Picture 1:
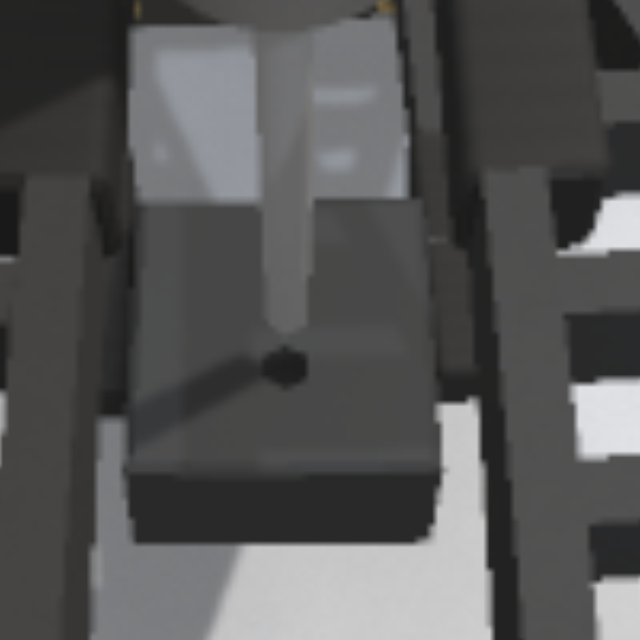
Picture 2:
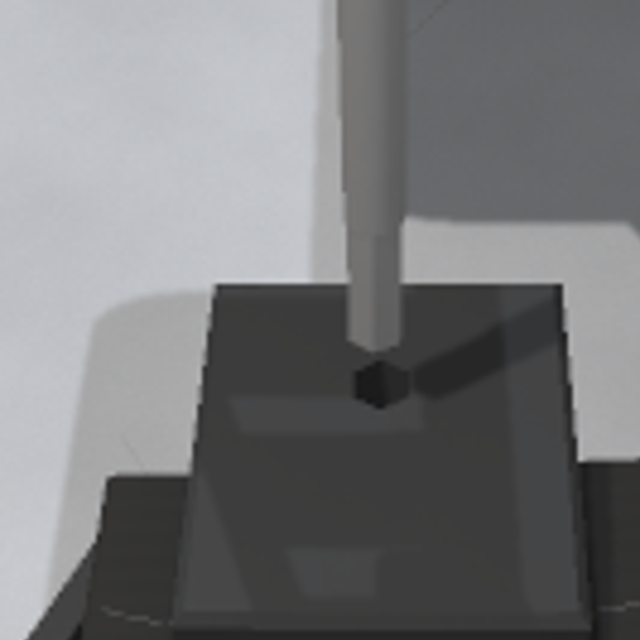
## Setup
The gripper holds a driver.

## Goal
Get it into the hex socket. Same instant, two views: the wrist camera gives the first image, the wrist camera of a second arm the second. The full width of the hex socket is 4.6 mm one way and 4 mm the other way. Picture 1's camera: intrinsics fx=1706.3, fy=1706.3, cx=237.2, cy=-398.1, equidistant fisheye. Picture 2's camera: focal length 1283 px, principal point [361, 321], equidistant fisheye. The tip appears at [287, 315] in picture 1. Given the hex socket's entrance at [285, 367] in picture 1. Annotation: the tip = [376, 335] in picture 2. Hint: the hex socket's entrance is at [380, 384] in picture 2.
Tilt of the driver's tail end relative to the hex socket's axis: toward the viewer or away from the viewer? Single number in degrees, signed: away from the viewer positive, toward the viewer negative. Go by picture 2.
8
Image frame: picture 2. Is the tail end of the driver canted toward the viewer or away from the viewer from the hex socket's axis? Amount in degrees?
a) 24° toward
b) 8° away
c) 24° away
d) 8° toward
b
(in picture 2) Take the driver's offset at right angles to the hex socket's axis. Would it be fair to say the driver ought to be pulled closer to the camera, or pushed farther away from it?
pushed
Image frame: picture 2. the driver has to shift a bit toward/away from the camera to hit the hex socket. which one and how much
away, 1 mm
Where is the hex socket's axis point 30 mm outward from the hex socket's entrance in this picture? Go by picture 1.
[289, 169]
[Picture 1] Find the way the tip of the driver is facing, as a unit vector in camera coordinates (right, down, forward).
[0.03, 0.74, 0.67]
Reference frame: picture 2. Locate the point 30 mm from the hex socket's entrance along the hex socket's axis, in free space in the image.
[366, 52]
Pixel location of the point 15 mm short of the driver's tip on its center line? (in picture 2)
[373, 150]
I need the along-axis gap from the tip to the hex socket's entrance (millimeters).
7 mm
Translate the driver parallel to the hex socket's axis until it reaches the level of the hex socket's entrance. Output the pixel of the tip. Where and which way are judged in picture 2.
[378, 397]
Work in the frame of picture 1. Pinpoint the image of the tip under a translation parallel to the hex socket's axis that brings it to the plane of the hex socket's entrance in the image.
[286, 356]
